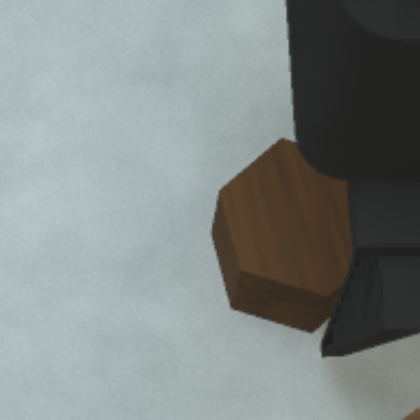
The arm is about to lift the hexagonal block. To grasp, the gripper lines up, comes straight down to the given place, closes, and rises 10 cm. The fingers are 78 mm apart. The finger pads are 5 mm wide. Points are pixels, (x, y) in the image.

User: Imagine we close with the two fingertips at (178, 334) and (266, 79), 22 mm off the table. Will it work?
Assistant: No
